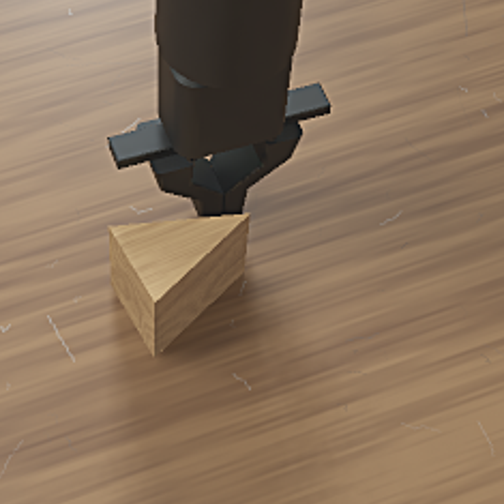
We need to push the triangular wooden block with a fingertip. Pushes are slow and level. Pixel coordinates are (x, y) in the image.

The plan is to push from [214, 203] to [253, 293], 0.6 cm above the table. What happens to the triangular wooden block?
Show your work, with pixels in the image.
In the image, it goes mostly down.
The center of mass is at [170, 276]. Projected to the push's height, it's at [170, 297].
The push's line passes right of the center of mass.
Pushing down, right of the center of mass, turns it clockwise.
Answer: It slides, and turns clockwise by about 55° (seen from above).
